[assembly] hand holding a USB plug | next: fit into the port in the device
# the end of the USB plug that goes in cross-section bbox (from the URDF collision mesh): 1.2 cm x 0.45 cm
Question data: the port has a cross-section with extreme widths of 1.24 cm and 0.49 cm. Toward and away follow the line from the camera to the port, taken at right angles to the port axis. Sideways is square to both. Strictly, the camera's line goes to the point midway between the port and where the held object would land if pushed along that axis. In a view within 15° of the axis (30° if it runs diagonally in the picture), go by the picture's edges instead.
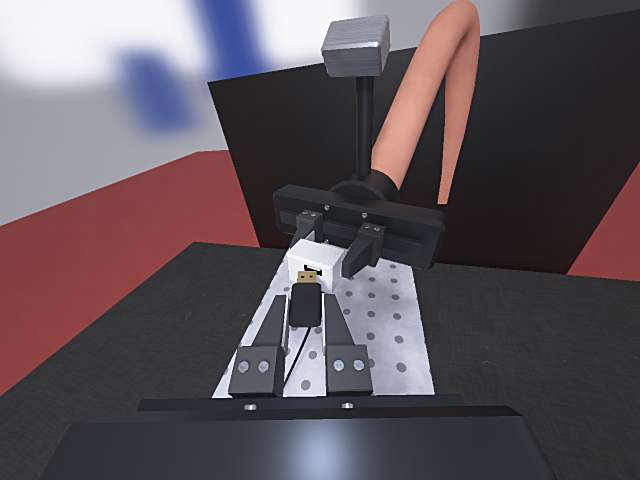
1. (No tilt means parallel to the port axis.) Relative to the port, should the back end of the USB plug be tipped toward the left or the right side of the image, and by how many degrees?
Toward the left side, 24 degrees

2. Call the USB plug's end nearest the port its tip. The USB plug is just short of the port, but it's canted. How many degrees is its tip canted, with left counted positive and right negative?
+24°
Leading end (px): [307, 273]
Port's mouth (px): [312, 270]
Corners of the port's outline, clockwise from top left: [304, 264], [321, 269], [321, 275], [304, 270]
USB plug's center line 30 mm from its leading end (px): [305, 310]
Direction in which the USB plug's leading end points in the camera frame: [-0.01, -0.56, 0.83]
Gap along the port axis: 3 mm
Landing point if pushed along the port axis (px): [309, 270]
